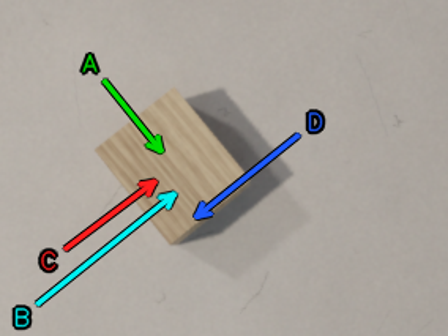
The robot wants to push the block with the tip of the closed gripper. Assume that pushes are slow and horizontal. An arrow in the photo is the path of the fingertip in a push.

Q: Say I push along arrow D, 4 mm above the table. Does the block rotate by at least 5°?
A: Yes.
